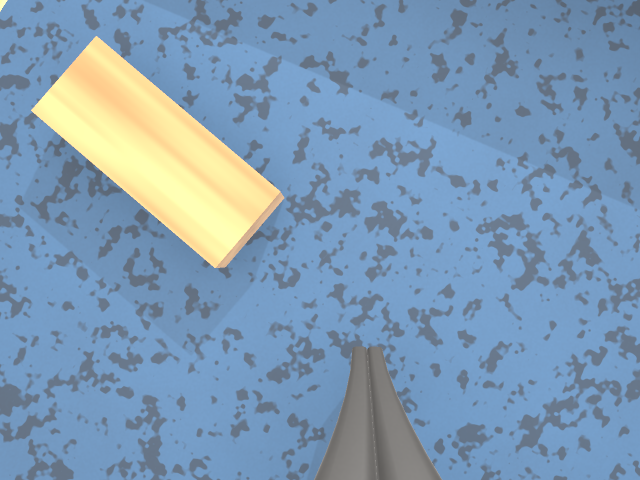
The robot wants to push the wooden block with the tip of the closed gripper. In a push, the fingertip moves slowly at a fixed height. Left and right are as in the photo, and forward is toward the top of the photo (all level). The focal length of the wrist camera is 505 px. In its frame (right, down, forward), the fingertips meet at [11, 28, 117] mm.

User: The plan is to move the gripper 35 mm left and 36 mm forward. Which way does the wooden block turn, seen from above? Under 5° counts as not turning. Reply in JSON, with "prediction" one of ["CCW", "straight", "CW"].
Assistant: {"prediction": "straight"}
